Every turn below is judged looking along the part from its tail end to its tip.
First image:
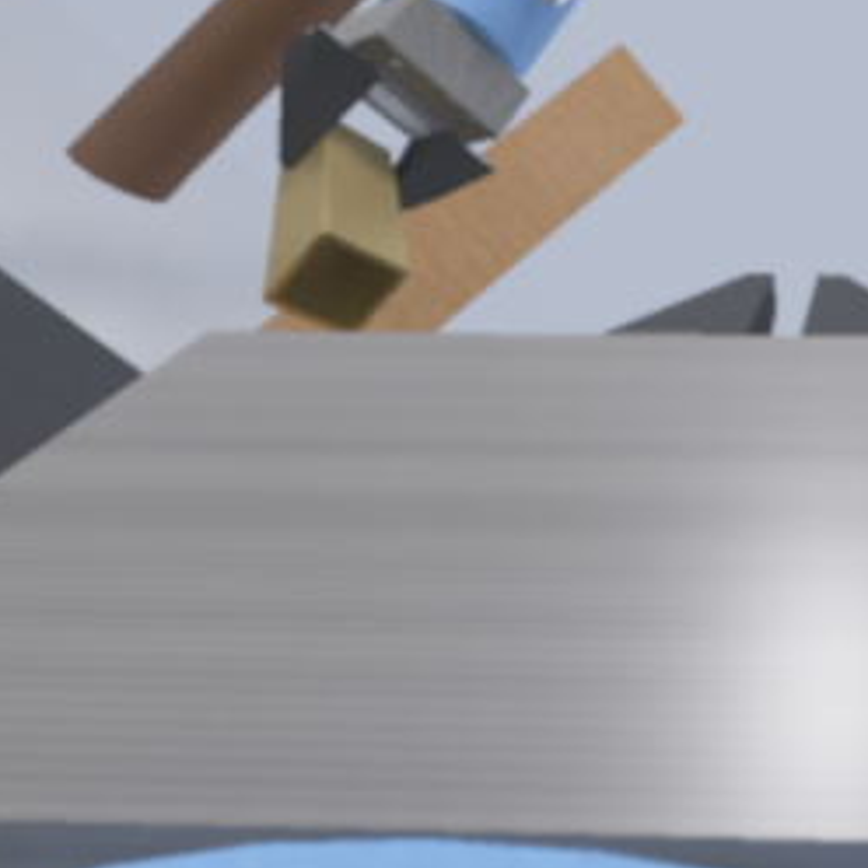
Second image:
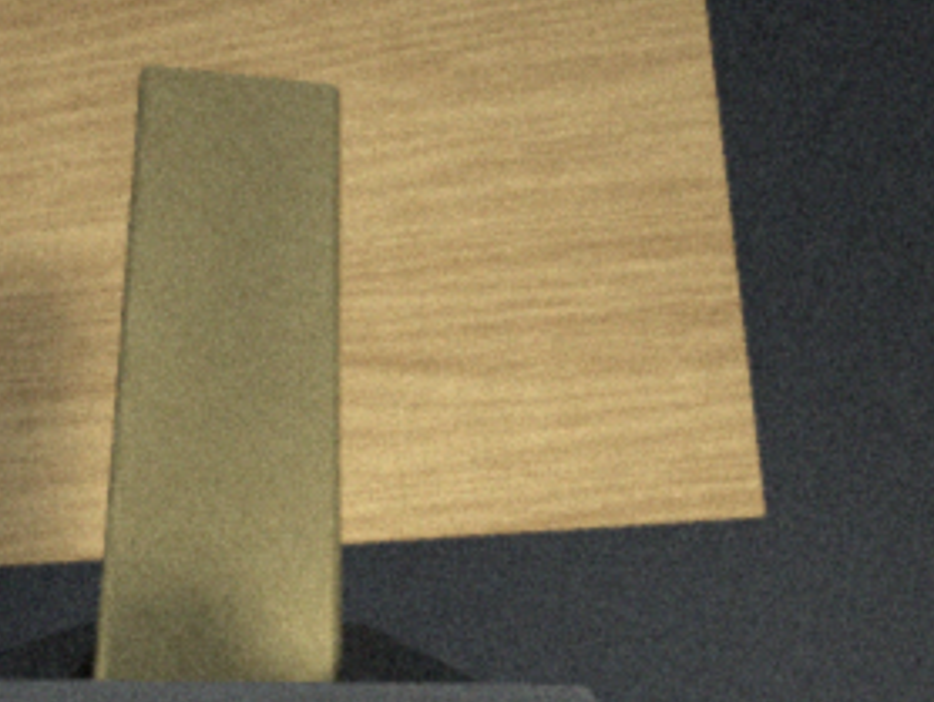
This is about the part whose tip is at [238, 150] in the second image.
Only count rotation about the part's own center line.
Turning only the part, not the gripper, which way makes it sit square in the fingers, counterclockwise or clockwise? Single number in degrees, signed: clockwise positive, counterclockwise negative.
-8
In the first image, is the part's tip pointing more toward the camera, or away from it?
toward
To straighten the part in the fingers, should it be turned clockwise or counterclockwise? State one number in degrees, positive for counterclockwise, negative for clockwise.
8
